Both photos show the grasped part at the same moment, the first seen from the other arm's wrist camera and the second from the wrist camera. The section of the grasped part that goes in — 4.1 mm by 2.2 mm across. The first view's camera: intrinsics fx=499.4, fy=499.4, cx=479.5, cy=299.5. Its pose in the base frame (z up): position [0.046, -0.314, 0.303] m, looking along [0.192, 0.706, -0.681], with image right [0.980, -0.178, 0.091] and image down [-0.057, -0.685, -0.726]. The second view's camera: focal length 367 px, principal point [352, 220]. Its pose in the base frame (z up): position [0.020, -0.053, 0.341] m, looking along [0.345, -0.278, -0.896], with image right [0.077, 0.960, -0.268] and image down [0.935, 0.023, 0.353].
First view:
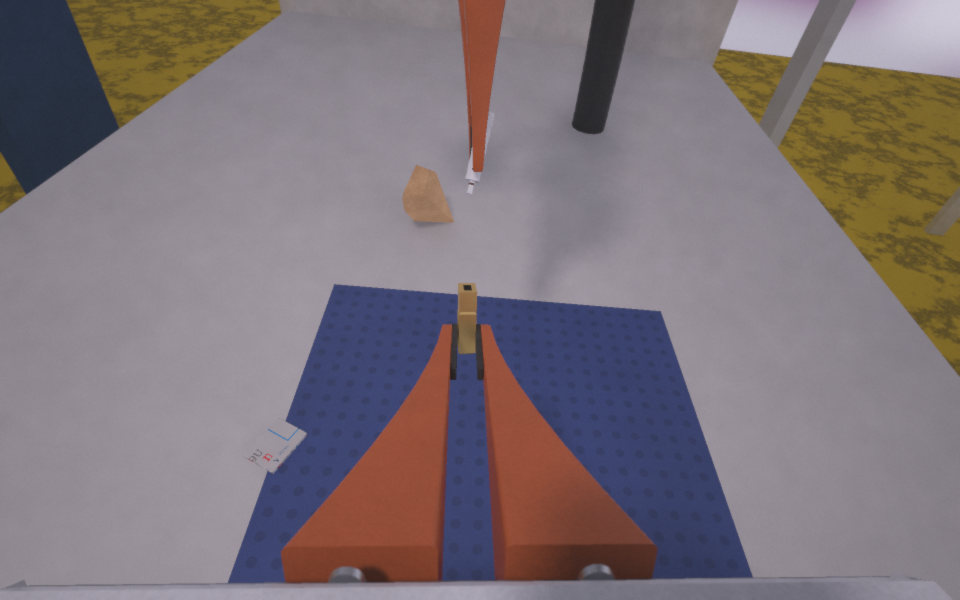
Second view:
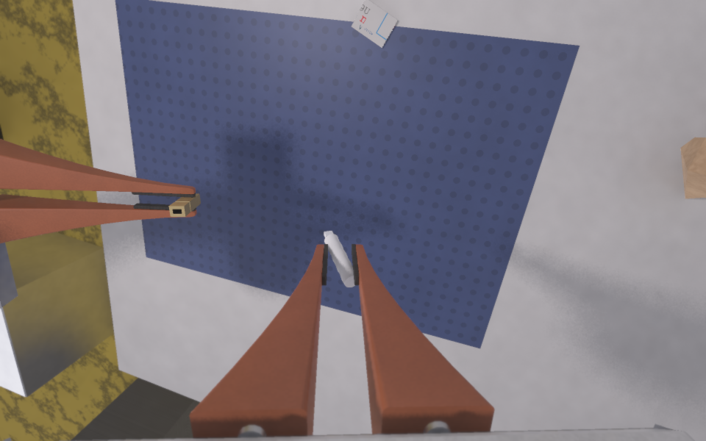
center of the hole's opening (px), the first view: [467, 287]
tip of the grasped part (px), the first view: [469, 193]
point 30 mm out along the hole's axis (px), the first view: [469, 198]
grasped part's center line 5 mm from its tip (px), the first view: [471, 182]
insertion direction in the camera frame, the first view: [-0.03, 0.90, 0.43]
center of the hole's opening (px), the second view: [177, 211]
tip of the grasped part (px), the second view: [327, 232]
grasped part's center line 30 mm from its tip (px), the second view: [346, 271]
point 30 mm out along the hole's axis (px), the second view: [149, 233]
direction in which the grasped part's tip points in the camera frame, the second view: [-0.32, -0.53, 0.78]
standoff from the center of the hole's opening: 12.6 mm
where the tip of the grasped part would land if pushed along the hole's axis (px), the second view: [328, 224]
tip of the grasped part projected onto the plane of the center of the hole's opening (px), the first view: [468, 220]

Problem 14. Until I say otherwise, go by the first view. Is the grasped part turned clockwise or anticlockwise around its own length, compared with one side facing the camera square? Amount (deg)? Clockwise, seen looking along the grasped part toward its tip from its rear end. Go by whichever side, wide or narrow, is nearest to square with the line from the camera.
Can't tell exactly from this view: probably between 14° clockwise and 32° anticlockwise. A closer look or another angle would help.

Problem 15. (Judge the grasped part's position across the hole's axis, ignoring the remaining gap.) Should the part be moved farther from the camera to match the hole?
No

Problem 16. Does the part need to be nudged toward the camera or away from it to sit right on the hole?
Toward it

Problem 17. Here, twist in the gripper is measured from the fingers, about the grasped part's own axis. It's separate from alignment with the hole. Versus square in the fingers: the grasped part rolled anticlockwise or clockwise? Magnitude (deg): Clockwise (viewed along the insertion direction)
Can't tell exactly from this view: somewhere between 22° clockwise and 7° anticlockwise. A closer look or another angle would help.

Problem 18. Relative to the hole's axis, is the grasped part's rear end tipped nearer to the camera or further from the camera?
further

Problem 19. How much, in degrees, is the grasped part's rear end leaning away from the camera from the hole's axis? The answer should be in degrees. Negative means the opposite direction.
+18

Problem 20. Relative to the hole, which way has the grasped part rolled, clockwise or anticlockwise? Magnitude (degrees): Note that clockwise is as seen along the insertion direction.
Hard to tell from this view: somewhere between 19° clockwise and 9° anticlockwise. A closer look or another angle would help.

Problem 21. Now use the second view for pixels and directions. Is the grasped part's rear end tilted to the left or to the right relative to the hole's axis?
right

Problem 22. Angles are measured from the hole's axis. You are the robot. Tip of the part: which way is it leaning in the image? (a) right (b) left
b

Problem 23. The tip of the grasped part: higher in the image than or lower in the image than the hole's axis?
lower

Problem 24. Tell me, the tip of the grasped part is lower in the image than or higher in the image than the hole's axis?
lower
